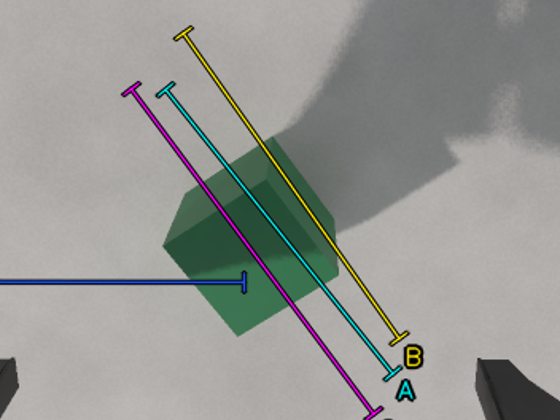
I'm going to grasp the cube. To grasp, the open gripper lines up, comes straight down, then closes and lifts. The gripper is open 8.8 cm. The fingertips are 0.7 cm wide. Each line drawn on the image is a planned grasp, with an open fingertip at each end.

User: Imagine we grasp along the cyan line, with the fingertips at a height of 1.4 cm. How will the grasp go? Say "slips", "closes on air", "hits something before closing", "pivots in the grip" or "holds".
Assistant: holds
